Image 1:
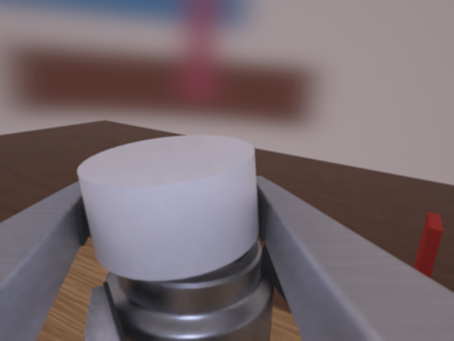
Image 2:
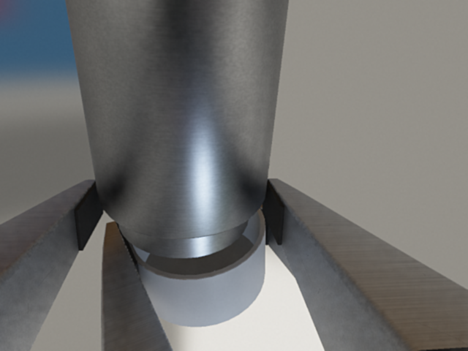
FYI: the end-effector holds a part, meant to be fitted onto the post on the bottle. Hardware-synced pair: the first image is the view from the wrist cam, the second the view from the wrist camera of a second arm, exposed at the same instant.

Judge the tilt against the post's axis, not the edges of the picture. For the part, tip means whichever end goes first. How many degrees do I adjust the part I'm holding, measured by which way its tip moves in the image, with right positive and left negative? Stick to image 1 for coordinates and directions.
-6.3°
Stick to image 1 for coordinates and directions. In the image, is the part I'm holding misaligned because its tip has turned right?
Yes
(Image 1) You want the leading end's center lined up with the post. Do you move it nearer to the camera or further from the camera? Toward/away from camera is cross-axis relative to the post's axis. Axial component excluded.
Further
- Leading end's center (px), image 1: [178, 232]
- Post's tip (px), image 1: [190, 242]
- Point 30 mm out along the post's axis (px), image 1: [190, 164]
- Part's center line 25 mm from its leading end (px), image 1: [169, 166]
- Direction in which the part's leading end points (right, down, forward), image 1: [0.08, 0.95, 0.32]
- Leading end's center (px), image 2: [196, 224]
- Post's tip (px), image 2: [184, 214]
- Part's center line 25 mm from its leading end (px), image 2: [202, 265]
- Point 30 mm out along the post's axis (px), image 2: [185, 267]
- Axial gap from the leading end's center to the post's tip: 5 mm
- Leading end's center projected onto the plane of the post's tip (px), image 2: [196, 214]
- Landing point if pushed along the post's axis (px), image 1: [178, 246]
